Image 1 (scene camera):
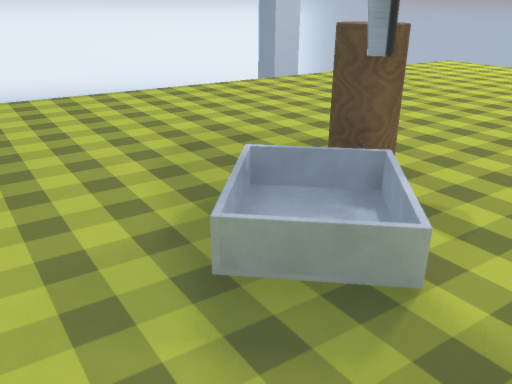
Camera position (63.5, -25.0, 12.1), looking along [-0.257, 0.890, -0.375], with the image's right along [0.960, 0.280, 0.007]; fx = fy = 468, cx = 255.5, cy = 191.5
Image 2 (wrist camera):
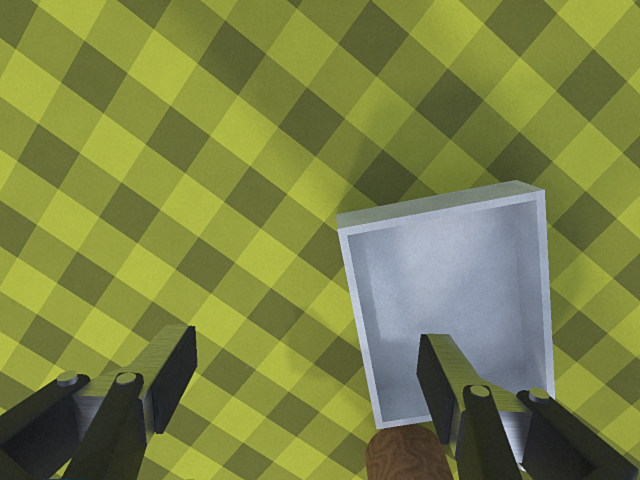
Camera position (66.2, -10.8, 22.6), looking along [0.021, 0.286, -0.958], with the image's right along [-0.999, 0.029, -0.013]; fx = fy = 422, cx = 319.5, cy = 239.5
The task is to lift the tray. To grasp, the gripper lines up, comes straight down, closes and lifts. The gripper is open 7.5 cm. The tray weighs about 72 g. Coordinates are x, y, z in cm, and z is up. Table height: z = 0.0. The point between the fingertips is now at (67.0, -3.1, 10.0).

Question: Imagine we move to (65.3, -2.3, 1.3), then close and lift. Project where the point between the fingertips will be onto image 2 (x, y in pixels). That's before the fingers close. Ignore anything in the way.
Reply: (345, 277)

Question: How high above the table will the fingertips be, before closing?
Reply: 1.3 cm

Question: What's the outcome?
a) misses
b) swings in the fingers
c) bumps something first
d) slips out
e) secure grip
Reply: e

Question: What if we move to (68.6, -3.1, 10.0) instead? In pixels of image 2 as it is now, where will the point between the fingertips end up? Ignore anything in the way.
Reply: (259, 351)

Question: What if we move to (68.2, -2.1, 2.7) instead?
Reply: (291, 290)
